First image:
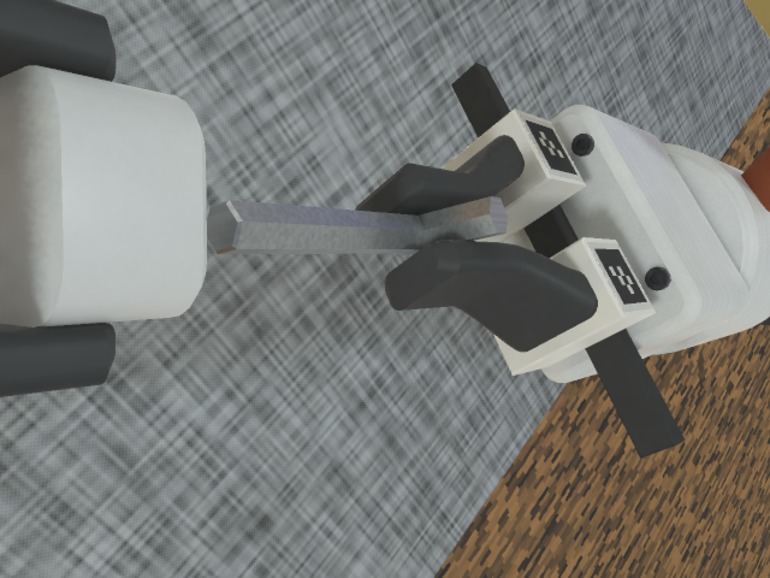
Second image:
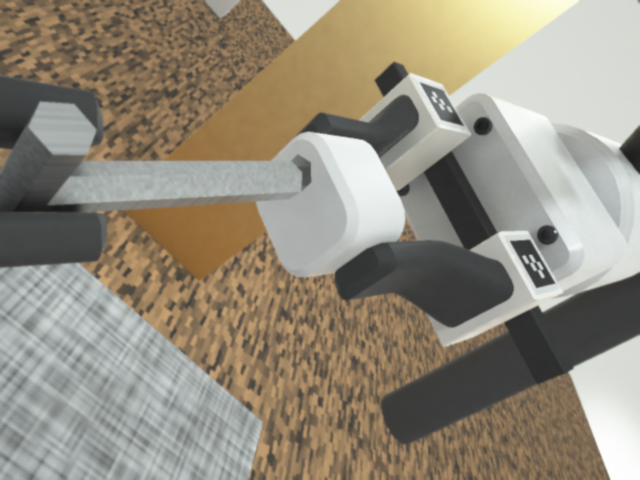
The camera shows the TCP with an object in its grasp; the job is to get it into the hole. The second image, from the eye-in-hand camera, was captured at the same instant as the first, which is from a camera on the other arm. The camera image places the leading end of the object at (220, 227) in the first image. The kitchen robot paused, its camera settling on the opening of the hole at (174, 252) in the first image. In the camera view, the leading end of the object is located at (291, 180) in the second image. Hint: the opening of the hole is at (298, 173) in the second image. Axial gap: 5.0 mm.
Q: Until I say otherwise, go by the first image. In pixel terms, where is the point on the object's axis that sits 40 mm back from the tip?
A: (406, 234)
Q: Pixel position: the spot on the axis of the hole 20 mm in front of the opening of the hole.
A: (303, 254)
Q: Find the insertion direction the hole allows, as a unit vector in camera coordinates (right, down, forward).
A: [-0.64, 0.03, -0.77]
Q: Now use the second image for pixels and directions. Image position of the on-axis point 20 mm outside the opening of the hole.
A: (211, 168)
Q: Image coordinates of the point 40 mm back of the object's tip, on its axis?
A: (54, 187)
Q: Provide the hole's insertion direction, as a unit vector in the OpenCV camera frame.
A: [0.66, -0.04, 0.75]
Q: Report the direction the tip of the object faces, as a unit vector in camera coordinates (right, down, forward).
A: [0.70, -0.10, 0.70]
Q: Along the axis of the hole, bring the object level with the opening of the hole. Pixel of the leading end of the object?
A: (311, 181)
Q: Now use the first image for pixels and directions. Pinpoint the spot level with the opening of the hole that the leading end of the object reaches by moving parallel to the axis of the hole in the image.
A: (183, 225)
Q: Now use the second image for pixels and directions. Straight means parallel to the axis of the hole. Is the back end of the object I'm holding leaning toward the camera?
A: No.
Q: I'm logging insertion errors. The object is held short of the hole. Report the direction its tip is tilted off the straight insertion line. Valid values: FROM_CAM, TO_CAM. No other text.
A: TO_CAM
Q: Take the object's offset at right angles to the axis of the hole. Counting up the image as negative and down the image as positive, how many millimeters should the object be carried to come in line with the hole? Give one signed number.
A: -1.2 mm
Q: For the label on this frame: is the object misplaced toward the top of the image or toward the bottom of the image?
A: Bottom
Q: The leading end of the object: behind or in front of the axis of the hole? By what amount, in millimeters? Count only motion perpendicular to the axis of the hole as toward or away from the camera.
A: in front, 3.3 mm
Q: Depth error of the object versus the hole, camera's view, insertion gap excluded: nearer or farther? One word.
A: nearer
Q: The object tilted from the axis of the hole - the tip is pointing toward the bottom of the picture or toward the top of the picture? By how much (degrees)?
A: up, 4 degrees
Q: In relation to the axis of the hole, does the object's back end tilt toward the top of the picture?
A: no
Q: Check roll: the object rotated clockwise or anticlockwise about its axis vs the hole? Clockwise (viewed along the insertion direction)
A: clockwise
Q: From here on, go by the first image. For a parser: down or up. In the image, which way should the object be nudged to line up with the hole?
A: down
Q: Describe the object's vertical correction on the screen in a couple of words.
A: Move it down
